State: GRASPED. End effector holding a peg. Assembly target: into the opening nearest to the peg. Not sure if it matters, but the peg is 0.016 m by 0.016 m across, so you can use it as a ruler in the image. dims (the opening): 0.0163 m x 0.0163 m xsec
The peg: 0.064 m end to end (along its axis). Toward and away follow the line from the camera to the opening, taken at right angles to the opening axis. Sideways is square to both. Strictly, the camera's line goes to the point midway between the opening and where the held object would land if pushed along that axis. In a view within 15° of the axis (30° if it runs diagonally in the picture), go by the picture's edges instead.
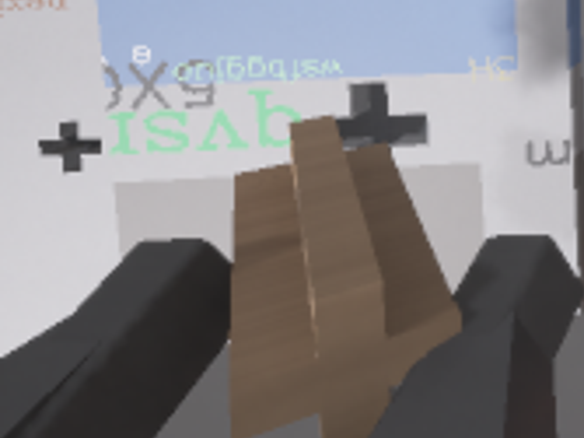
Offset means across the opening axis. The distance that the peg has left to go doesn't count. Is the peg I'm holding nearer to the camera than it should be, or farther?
It's nearer than it should be.
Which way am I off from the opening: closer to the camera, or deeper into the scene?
Closer to the camera.
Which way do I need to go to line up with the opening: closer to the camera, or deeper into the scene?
Deeper into the scene.
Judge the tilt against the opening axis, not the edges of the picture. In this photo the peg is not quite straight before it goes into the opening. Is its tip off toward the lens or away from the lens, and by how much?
Away from the lens, 31°
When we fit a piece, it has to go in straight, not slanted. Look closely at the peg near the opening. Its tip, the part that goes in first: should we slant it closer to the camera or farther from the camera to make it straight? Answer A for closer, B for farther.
A
